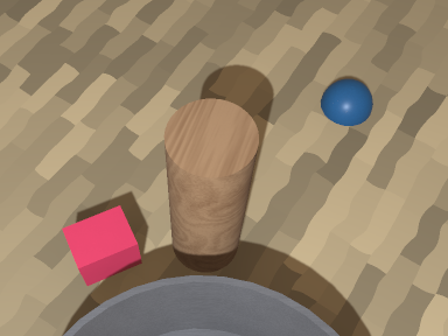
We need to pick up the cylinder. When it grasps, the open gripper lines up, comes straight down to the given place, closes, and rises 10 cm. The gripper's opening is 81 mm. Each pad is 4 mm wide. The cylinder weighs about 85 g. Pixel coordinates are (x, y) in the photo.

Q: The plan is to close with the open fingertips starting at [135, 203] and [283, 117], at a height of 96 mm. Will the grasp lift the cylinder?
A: Yes
